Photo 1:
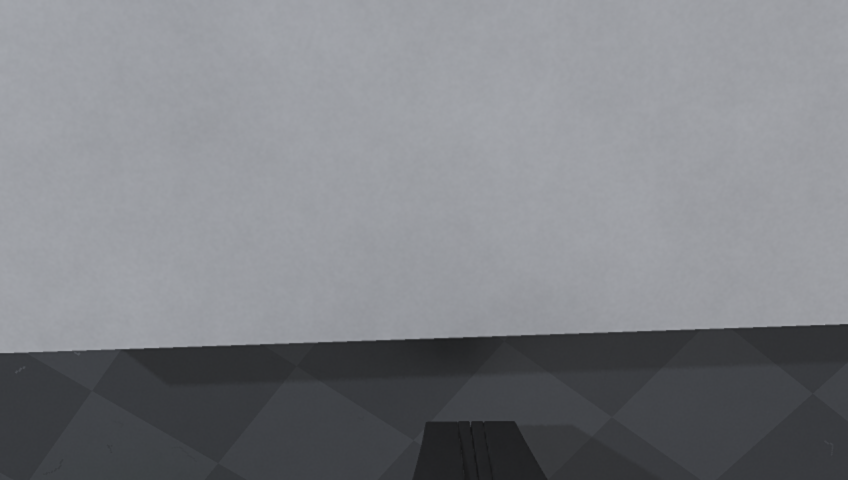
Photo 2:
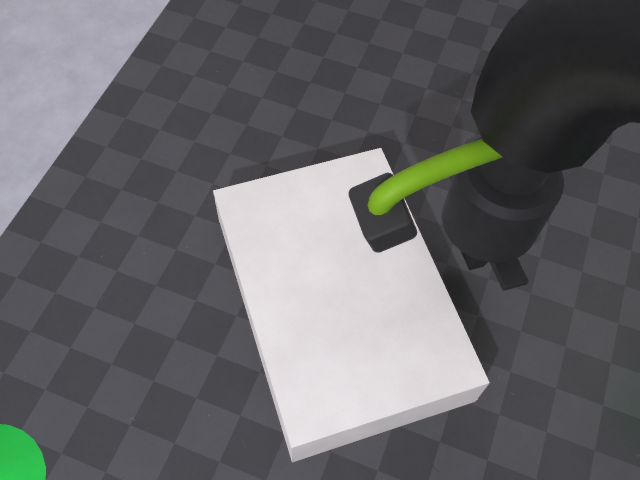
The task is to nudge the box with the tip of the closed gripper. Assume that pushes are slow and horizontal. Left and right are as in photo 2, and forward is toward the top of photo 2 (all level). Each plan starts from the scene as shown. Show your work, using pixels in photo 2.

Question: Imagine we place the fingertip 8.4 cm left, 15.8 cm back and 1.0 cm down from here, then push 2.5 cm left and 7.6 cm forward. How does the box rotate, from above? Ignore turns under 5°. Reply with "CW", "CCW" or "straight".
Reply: Center of mass: [340, 292]
Path: [367, 475] to [328, 364]
Looking along the push, its line passes 2.4 cm left of the center of mass.
Pushing on the left turns it clockwise.
Answer: CW

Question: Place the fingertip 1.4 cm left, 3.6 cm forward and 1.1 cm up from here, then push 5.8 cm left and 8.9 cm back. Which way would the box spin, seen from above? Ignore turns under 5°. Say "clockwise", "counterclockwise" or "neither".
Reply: Center of mass: [340, 292]
Path: [451, 210] to [382, 315]
Looking along the push, its line passes 3.7 cm left of the center of mass.
Pushing on the left turns it clockwise.
Answer: clockwise

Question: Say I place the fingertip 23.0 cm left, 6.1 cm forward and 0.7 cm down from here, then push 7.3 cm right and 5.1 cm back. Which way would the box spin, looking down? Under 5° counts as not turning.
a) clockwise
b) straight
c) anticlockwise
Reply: Center of mass: [340, 292]
Path: [178, 192] to [266, 249]
Looking along the push, its line passes 0.1 cm left of the center of mass.
The fingertip meets that side 53° from head-on, so it slides along it, and the force ends up left of the center of mass.
That turns it clockwise.
Answer: a

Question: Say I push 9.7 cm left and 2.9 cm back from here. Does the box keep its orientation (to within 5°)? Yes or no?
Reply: Center of mass: [340, 292]
Path: [471, 258] to [345, 291]
The line of the push goes through the center of mass.
That leaves almost no lever to turn it.
Answer: Yes

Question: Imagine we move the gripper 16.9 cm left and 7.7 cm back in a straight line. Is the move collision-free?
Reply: Path of the gripper's tip: [471, 258] to [245, 352]
Height above the table: 2.0 cm to 2.0 cm
After 3.0 cm, a finger hits the box at [439, 275].
Answer: No
